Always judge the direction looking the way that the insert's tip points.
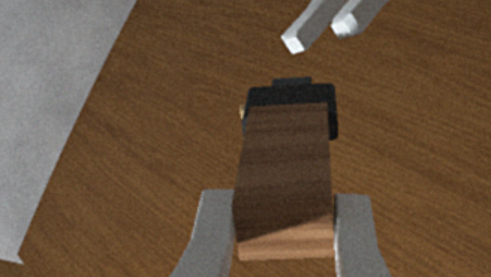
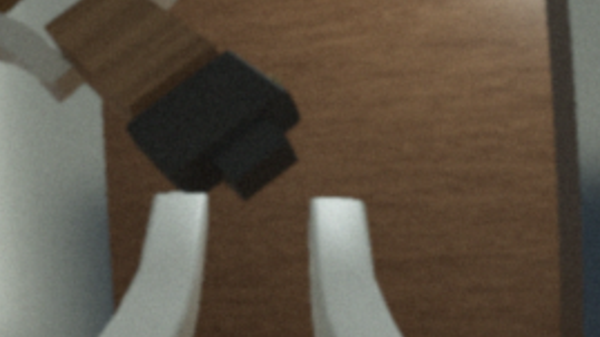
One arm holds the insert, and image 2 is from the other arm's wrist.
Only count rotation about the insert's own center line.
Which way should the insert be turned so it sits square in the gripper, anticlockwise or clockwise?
Clockwise
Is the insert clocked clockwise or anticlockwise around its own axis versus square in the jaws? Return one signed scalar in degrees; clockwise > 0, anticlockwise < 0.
-6
